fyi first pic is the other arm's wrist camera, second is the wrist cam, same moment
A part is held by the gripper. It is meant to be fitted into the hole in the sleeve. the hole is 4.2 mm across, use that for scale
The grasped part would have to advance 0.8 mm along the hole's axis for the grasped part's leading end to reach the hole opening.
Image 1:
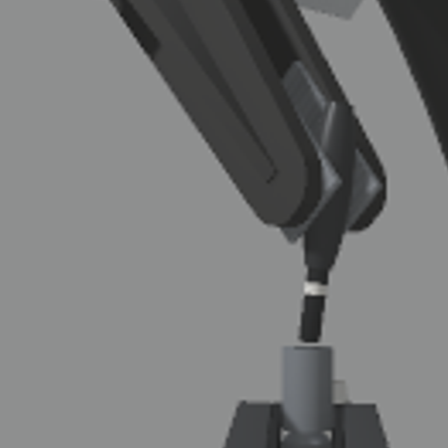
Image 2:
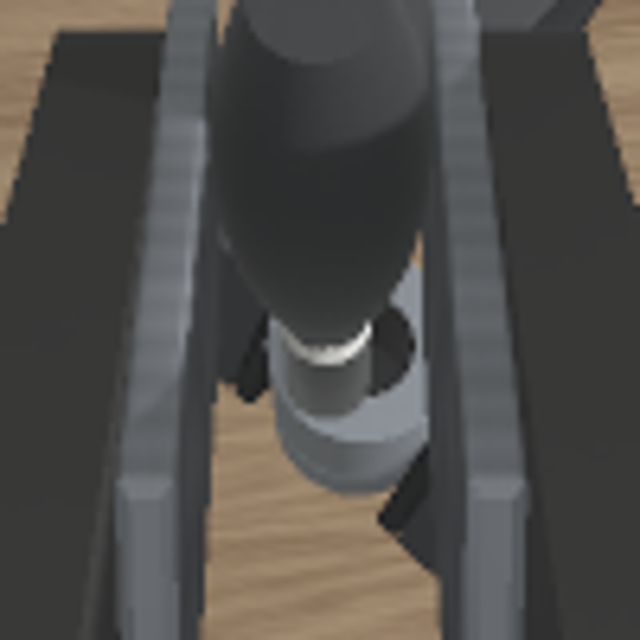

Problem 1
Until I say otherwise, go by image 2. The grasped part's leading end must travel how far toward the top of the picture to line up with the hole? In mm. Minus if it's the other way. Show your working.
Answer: Leading end at (327, 379), hole at (363, 345)
Gap along the axis ≈ 0.8 mm
Pushed straight in, it lands at (327, 382)
Its miss has a component of 37.2 px toward the bottom of the picture
Scale that way ≈ 22.86 px/mm
Offset = 37.2 / 22.86 = 1.6 mm
Final answer: 1.6
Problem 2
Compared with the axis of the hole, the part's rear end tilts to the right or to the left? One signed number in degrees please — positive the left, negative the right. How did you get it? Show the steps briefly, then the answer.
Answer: Leading end at (327, 379)
30 mm back along its center line: (319, 119)
If it were straight, that would be at (329, 250)
The difference has a component of 9.9 px to the left
At about 29.62 px/mm, that's 9.9 / 29.62 = 0.3 mm
Its rear end leans asin(0.3 / 30) = 1° that way, so its leading end points to the right
Final answer: 1
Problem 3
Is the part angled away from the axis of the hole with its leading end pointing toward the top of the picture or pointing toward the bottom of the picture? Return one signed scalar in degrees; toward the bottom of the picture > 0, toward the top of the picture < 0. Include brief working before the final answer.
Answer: Leading end at (327, 379)
30 mm back along its center line: (319, 119)
If it were straight, that would be at (329, 250)
The difference has a component of 133.8 px toward the top of the picture
At about 29.07 px/mm, that's 133.8 / 29.07 = 4.6 mm
Its rear end leans asin(4.6 / 30) = 9° that way, so its leading end points toward the bottom of the picture
Final answer: 9
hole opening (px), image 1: (308, 347)
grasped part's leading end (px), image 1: (308, 341)
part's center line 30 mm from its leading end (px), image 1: (332, 164)
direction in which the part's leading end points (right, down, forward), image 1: [-0.13, 0.99, 0.05]
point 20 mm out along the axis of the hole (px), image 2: (370, 261)
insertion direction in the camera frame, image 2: [0.00, 0.29, 0.96]
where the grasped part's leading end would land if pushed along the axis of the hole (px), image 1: (308, 346)
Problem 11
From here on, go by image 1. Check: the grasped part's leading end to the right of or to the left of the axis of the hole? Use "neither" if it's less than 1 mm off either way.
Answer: neither
